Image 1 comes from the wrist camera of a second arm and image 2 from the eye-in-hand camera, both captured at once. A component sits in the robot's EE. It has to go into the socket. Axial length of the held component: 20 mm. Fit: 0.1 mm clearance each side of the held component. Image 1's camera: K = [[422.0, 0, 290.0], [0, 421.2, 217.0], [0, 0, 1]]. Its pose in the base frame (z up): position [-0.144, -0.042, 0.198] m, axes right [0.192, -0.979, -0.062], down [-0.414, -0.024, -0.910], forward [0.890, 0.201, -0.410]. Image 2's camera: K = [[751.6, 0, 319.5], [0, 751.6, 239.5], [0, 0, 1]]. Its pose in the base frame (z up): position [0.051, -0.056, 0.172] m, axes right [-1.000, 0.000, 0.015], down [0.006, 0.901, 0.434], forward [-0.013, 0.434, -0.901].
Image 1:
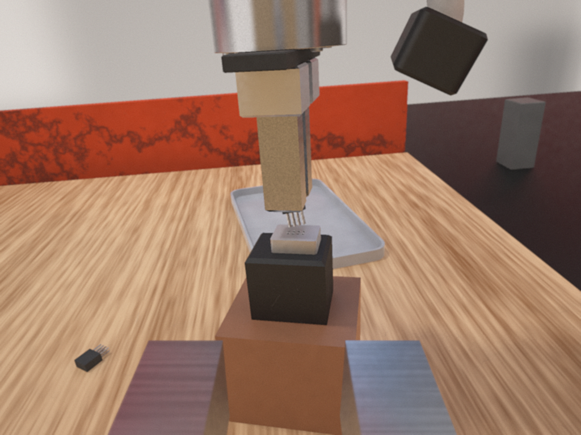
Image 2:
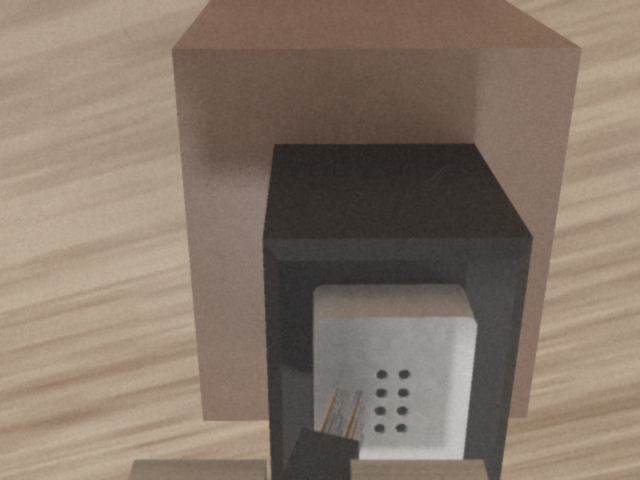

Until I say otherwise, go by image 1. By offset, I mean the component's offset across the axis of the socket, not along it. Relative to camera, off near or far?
Far
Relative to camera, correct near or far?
Near
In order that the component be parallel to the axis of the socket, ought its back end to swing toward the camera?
Yes
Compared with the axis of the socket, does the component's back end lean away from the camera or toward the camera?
Away
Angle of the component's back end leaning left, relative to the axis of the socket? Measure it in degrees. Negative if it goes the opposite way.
9
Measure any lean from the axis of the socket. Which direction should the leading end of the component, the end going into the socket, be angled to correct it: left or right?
left
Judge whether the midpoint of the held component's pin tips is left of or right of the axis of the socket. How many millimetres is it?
Right, 1 mm
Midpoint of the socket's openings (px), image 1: [295, 232]
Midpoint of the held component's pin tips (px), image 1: [297, 225]
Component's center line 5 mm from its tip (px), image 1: [295, 216]
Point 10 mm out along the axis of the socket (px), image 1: [294, 214]
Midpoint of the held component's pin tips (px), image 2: [349, 412]
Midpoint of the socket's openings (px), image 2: [391, 402]
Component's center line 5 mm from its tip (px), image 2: [337, 448]
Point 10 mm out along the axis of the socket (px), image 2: [401, 464]
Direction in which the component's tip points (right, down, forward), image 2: [0.29, -0.60, 0.74]
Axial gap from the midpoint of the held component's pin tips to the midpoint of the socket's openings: 2 mm
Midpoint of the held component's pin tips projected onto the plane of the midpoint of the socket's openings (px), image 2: [349, 403]
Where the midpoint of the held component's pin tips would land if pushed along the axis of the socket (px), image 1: [297, 228]
